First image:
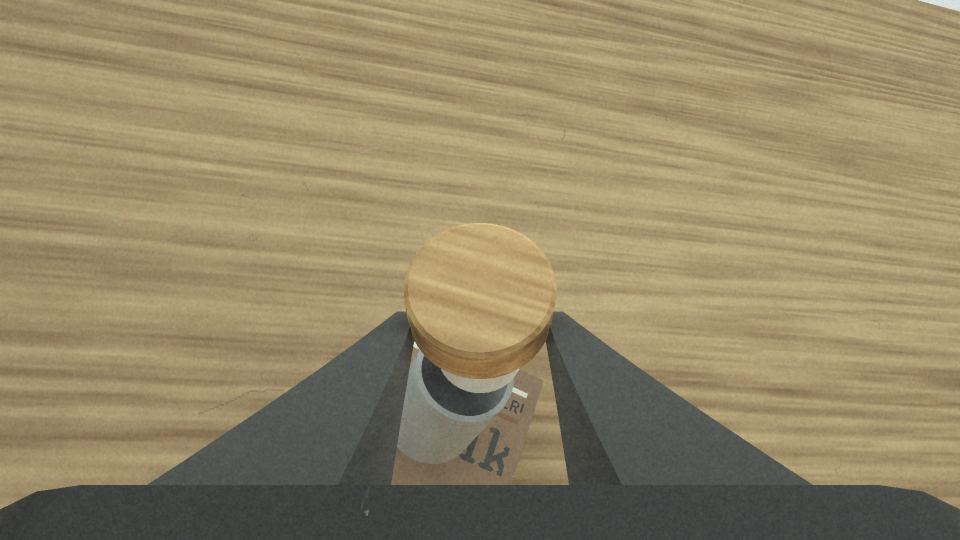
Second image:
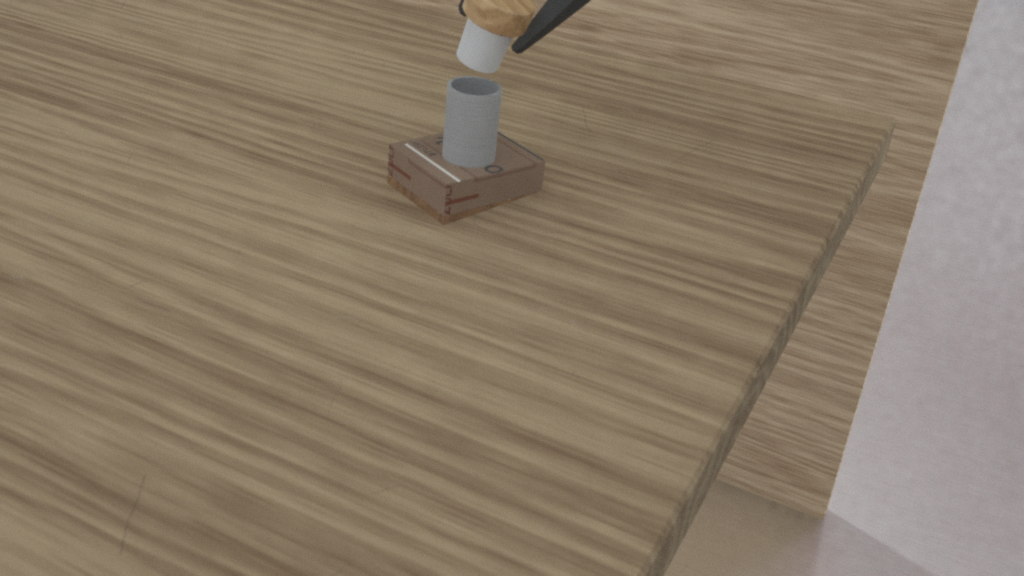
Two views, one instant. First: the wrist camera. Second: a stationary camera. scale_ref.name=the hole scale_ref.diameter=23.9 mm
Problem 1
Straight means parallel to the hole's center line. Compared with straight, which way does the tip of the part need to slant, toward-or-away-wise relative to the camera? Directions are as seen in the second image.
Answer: Toward the camera
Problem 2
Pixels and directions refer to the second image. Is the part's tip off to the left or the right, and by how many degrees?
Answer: The left, 16°
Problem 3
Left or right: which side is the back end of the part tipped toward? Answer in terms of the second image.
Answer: Right
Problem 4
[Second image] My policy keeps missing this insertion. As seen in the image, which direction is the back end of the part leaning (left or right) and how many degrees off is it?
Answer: Right, 16 degrees
